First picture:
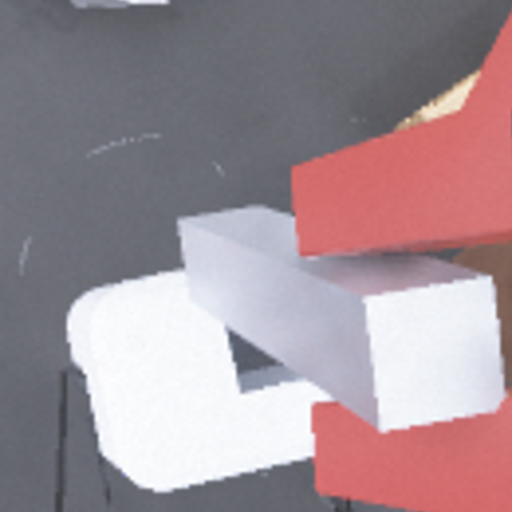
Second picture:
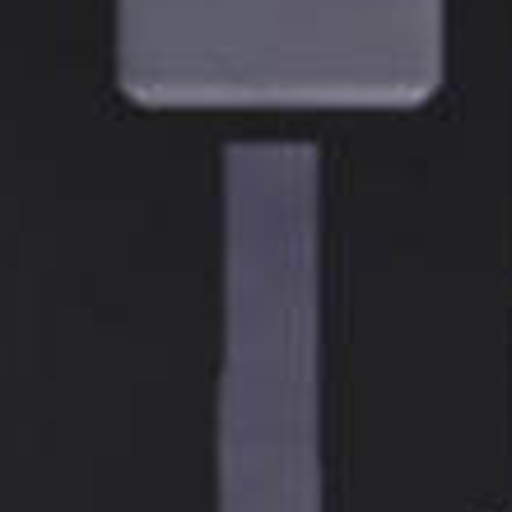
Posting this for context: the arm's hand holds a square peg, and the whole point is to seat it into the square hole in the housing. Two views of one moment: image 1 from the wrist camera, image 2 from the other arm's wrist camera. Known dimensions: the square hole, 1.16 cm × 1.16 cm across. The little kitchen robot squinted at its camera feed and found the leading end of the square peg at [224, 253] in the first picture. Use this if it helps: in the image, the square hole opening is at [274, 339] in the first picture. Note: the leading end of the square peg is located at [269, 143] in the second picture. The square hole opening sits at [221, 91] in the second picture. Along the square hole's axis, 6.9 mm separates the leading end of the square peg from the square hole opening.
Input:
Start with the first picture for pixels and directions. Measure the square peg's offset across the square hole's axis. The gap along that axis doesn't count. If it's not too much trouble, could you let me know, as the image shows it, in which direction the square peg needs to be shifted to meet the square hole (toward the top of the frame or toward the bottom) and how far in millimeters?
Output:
Toward the bottom of the frame, 10.4 mm

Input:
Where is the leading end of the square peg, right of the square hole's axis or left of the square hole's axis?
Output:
left

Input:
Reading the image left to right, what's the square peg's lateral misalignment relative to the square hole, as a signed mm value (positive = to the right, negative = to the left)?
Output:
-7.7 mm

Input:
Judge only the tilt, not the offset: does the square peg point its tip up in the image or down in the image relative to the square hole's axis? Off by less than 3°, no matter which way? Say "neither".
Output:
up

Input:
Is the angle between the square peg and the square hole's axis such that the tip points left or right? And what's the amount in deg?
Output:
2° left

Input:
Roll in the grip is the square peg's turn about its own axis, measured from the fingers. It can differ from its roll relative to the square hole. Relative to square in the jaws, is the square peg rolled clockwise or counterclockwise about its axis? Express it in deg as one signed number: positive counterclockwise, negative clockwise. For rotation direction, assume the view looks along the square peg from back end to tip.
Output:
5

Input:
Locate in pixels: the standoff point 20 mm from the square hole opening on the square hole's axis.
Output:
[308, 342]

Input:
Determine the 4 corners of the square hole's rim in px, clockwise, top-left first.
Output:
[220, 304], [308, 284], [327, 374], [240, 394]

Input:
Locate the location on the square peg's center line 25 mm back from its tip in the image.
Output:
[269, 274]

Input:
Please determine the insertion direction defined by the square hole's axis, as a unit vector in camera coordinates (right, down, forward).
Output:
[0.05, -0.07, 1.00]

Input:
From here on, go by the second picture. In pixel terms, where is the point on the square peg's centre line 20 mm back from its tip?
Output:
[268, 324]

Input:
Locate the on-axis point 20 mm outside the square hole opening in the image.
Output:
[221, 280]

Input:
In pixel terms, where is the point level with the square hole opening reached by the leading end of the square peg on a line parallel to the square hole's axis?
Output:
[269, 82]

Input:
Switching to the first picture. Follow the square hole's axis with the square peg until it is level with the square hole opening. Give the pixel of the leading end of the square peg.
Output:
[215, 255]

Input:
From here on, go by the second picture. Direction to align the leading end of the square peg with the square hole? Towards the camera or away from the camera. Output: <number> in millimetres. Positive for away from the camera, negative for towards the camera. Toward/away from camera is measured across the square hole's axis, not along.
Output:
-11.8
